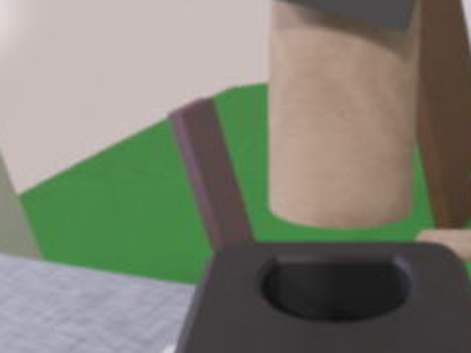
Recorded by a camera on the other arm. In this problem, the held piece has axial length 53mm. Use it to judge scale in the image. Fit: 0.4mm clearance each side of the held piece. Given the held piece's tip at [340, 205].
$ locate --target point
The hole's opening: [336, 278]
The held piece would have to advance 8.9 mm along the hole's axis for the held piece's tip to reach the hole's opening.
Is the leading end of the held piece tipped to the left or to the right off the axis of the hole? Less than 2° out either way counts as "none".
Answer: none
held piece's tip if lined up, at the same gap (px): [336, 227]
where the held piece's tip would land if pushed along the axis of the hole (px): [340, 254]

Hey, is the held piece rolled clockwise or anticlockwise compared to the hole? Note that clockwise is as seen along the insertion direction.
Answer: clockwise

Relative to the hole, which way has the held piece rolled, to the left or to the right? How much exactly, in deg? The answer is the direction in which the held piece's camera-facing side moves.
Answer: left, 24.2°

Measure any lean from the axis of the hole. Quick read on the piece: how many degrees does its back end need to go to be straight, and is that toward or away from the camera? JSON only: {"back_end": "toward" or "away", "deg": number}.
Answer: {"back_end": "toward", "deg": 6.5}
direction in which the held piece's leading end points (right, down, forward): [-0.02, 0.95, 0.31]

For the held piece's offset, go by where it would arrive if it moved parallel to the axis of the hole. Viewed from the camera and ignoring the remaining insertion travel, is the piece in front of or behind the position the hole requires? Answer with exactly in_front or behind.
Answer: behind

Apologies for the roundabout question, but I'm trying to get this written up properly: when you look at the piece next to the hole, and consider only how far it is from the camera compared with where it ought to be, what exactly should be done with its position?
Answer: Move it closer to the camera
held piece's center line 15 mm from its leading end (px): [342, 113]
